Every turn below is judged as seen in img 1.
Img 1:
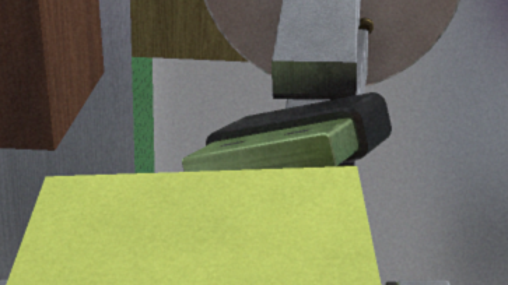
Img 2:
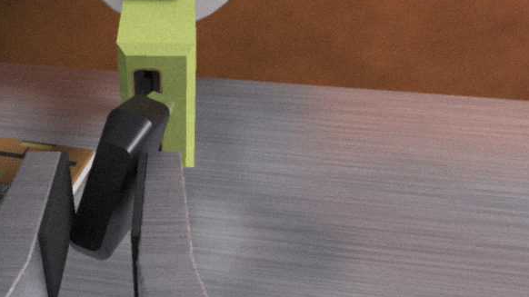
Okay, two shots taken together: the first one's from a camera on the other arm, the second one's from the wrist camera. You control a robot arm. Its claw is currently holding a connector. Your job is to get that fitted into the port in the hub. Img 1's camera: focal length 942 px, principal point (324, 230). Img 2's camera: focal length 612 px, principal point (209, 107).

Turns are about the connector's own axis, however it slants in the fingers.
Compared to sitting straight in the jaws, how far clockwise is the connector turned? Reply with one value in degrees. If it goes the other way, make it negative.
-19

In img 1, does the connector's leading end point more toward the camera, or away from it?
Toward
